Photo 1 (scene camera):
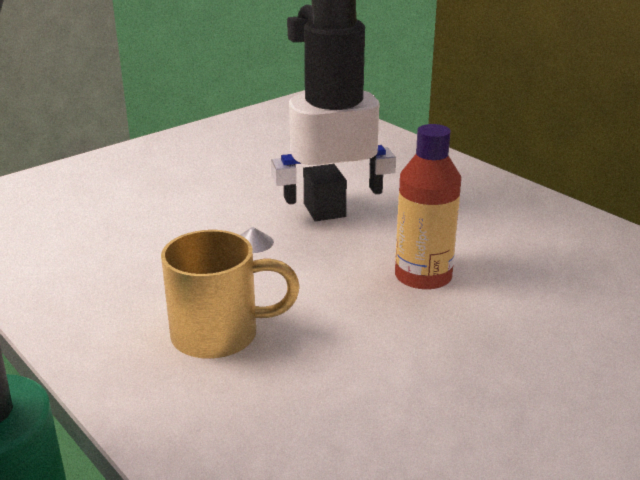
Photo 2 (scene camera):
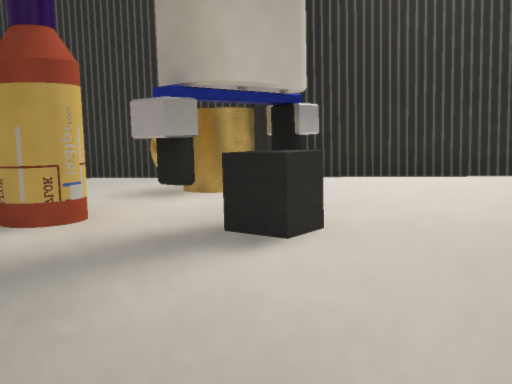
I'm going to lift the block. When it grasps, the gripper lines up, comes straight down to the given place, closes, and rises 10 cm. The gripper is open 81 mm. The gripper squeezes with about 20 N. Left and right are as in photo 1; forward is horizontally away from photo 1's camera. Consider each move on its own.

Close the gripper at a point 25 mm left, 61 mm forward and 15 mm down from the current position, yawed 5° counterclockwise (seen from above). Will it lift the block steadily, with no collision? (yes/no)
no

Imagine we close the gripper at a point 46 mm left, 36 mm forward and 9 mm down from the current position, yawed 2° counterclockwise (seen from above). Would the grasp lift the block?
No

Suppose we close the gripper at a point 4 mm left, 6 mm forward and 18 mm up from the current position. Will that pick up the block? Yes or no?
No

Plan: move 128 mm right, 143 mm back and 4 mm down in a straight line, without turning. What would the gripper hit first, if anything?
The bottle

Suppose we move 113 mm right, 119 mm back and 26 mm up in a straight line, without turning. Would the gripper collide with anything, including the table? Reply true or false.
true

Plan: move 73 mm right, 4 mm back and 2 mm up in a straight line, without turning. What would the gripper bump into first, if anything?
The block
